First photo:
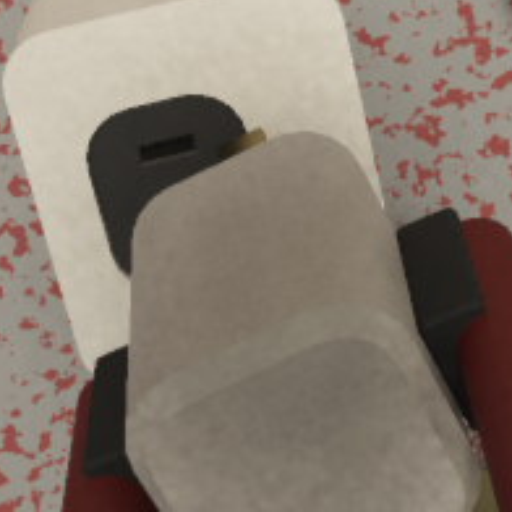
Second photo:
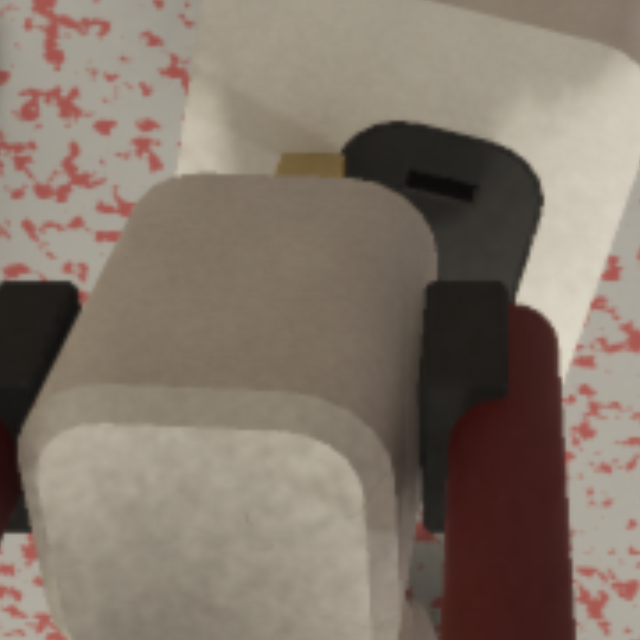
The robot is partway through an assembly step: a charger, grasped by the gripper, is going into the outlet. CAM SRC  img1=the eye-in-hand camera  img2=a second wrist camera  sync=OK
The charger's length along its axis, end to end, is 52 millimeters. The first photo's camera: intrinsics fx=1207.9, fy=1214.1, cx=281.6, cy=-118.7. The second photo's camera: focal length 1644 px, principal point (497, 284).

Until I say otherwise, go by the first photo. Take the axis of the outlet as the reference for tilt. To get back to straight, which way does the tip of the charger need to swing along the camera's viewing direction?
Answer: Away from the camera
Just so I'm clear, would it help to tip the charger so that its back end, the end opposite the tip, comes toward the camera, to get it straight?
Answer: Yes
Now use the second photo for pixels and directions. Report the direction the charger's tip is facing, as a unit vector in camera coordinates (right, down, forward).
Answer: [0.07, -0.54, 0.84]
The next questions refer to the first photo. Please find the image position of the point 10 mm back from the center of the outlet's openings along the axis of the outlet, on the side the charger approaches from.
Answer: (178, 231)
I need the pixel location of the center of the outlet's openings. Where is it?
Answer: (178, 193)
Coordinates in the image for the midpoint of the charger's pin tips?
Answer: (262, 178)
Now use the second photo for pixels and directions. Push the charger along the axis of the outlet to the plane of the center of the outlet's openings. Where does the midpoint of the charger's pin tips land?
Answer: (320, 209)
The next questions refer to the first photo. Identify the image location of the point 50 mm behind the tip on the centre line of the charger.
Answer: (307, 462)
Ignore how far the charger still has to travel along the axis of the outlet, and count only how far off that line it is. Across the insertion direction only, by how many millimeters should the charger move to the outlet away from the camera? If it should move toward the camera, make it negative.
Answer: +2 mm
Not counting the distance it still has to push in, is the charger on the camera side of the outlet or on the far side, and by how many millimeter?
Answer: On the camera side, 2 mm.
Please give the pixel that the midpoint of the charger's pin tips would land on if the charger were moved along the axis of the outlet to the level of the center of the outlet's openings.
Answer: (262, 176)
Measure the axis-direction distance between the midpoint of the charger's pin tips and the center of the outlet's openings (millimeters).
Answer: 1 mm
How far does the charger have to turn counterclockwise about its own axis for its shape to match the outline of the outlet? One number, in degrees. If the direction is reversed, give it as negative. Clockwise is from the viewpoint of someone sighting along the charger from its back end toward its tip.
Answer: -14
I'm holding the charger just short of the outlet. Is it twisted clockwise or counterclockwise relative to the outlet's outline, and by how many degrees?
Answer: Counterclockwise, 14 degrees.
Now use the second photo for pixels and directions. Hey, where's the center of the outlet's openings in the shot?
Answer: (426, 237)
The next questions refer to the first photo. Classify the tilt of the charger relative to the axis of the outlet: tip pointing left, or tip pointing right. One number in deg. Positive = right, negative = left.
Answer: -1
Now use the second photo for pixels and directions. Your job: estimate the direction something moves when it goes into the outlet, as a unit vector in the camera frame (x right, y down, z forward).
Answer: [0.08, -0.60, 0.79]
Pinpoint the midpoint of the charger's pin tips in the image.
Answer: (319, 213)
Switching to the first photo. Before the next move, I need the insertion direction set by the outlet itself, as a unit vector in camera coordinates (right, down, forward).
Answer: [-0.08, -0.22, 0.97]
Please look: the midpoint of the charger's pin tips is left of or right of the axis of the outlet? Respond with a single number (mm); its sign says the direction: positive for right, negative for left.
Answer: 11
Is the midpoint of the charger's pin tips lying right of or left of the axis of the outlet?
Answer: Right
